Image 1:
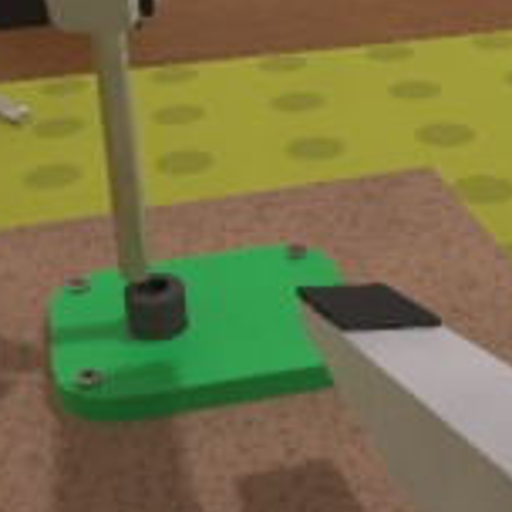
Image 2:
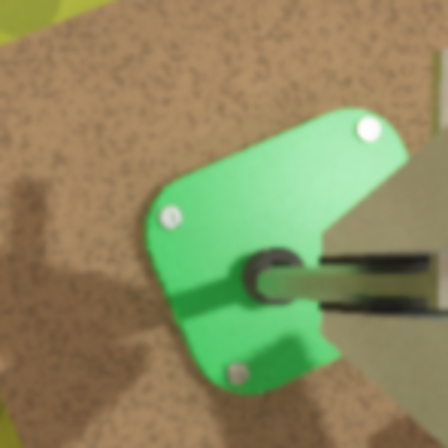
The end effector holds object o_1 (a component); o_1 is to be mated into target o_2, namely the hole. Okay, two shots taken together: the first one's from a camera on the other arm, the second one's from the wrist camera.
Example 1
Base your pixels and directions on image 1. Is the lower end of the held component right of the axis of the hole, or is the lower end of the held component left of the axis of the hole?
left

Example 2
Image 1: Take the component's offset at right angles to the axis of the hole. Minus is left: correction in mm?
2.8 mm
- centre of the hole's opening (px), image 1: (153, 286)
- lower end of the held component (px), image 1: (135, 277)
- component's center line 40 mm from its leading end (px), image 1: (109, 46)
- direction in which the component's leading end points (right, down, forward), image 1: [0.09, 0.96, 0.26]
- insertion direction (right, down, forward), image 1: [0.09, 0.96, 0.26]
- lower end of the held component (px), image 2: (269, 283)
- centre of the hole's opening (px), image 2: (280, 276)
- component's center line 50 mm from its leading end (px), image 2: (375, 284)
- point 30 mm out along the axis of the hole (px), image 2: (338, 276)
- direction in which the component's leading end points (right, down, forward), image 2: [-0.23, 0.00, 0.97]
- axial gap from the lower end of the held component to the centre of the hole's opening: 2.1 mm
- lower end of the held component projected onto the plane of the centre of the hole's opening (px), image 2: (266, 282)
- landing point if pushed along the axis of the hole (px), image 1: (137, 288)

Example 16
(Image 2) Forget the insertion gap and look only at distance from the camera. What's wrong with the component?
Too close to the camera.

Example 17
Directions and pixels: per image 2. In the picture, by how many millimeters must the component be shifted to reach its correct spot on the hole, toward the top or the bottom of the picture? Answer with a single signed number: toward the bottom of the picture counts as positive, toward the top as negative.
-1.1 mm
